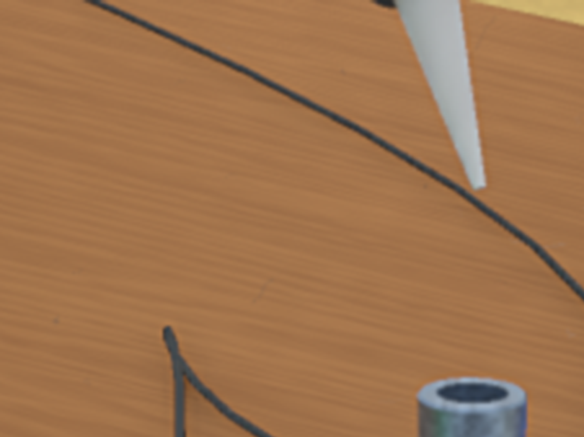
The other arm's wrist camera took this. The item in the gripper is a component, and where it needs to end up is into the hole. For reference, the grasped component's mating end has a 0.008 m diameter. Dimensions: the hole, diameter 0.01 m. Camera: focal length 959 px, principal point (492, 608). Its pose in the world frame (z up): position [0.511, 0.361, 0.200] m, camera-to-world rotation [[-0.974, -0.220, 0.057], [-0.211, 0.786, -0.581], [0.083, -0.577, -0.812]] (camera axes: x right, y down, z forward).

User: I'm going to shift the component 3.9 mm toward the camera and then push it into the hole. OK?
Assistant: No. Tilt the component's back end 17° right and 15° toward the camera, pivoting on its tip. Then make that move, and slide it straight in.

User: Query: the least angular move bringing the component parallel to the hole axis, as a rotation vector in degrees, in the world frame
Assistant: [-12, -19, -7]

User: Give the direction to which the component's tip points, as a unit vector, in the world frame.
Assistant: [-0.47, 0.53, -0.71]

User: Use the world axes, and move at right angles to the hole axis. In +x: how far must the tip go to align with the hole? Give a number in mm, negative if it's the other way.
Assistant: -0.1

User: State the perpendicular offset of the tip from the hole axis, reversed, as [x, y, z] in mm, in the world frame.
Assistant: [-0.1, 3.6, 1.6]

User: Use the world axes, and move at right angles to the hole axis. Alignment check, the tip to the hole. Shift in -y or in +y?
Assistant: +y

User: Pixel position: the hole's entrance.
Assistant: (472, 392)

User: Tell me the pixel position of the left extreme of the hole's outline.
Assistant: (436, 392)

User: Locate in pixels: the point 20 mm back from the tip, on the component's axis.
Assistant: (432, 18)

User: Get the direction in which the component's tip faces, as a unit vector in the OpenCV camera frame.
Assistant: [0.28, 0.93, 0.24]

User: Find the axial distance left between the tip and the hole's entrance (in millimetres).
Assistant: 25.3 mm

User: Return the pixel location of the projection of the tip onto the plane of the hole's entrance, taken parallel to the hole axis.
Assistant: (476, 384)

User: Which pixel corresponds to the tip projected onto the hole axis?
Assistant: (474, 191)

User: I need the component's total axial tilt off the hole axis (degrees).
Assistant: 23°

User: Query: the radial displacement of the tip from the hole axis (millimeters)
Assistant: 3.9 mm
